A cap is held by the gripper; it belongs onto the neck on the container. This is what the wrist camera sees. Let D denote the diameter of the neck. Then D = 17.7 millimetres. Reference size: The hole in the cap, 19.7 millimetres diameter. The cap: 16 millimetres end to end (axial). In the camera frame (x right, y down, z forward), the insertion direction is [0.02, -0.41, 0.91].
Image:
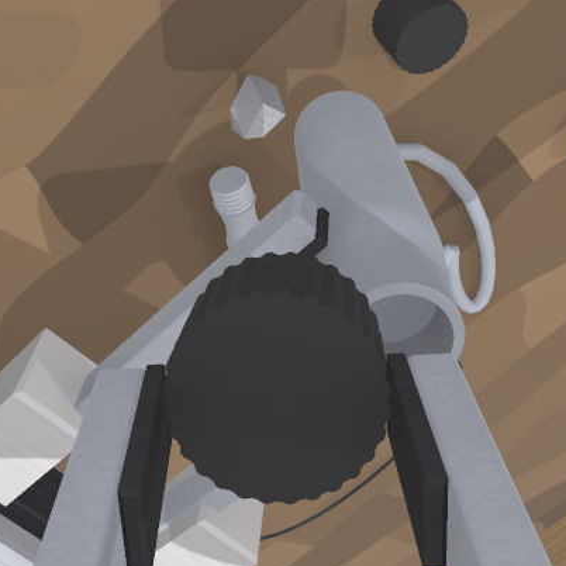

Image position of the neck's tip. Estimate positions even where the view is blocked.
(400, 341)
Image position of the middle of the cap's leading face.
(282, 347)
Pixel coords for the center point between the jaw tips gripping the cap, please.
(276, 396)
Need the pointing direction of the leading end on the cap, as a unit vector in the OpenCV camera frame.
[0.10, -0.22, 0.97]
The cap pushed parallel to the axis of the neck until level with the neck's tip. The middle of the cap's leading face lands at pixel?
(279, 300)
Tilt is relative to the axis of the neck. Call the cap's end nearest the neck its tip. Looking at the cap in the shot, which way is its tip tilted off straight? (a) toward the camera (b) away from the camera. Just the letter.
b
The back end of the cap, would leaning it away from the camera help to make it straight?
Yes
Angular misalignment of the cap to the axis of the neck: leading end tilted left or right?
Right
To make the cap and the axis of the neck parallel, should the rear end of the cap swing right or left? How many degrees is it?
2 degrees right
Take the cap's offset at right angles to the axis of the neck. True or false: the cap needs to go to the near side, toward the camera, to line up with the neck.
False
